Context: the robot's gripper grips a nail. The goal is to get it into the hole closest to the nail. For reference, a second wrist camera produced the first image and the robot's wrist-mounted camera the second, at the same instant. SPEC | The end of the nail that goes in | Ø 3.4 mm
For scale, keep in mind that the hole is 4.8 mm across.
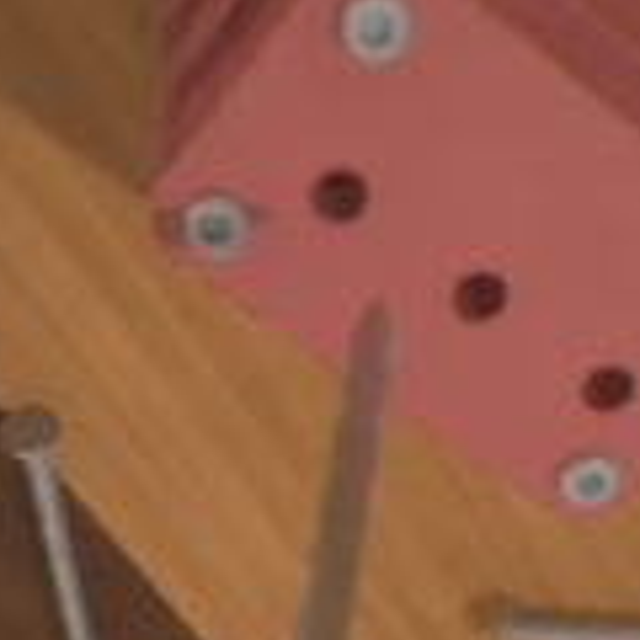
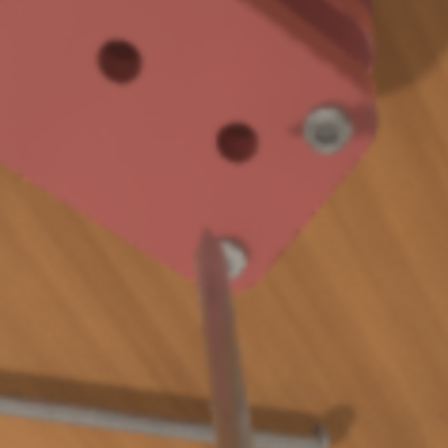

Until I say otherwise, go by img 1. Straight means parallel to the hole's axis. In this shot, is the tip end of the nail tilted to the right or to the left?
It's tilted to the right.

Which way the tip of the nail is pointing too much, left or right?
It points too much to the right.
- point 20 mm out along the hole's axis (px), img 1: (344, 345)
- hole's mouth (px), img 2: (237, 142)
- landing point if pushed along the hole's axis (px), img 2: (212, 149)
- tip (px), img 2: (206, 228)
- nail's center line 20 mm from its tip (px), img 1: (353, 456)
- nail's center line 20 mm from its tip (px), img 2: (222, 352)

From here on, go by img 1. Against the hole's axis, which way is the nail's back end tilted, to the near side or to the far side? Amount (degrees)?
3° to the near side
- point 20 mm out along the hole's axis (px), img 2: (230, 246)
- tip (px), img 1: (380, 299)
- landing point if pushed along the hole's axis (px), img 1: (374, 187)
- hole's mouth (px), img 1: (339, 197)
